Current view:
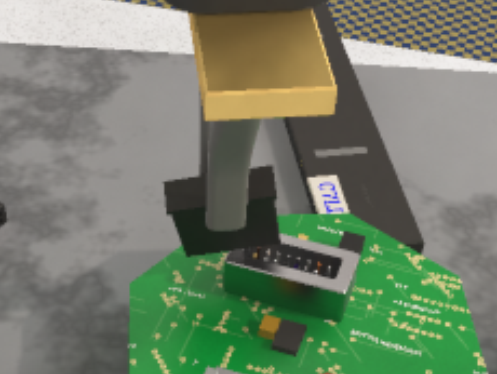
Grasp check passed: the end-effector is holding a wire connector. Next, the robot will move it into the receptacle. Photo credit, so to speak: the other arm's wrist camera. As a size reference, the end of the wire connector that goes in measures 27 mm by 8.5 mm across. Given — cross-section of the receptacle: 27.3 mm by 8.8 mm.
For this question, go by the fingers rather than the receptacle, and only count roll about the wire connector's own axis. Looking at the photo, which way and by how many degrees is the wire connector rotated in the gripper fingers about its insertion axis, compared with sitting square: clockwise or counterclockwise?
clockwise, 3.4°
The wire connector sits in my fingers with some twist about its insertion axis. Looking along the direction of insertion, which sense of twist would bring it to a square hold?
Counterclockwise
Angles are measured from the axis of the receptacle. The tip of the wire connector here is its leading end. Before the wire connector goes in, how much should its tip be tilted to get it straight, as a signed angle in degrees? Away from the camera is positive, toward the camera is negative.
-21.2°
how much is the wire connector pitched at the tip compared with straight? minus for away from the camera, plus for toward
-21.2°
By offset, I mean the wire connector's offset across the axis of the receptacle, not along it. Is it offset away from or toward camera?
Away
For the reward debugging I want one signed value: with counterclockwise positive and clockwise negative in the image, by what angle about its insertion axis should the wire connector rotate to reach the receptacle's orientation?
-24.1°
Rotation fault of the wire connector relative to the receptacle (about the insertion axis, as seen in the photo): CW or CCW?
CCW
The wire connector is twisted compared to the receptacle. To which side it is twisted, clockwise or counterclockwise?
Counterclockwise
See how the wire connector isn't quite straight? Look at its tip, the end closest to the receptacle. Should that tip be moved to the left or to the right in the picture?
Left
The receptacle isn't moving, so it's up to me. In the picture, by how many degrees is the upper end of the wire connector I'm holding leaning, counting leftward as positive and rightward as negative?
6.7°
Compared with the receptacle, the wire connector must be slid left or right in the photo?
Right
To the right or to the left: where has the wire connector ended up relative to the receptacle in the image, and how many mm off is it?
To the left, 18 mm
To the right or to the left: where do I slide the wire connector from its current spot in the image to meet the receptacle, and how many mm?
To the right, 18 mm
